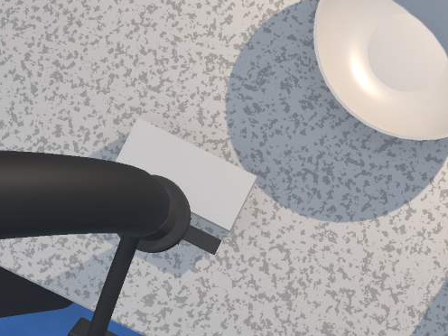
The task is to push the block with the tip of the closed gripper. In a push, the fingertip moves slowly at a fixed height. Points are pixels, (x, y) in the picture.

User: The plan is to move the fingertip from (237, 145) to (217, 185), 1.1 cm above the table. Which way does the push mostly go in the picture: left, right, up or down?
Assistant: down

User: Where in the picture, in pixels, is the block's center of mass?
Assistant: (184, 176)

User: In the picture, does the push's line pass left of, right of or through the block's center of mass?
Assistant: Right of it

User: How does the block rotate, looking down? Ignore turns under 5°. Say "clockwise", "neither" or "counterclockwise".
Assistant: clockwise
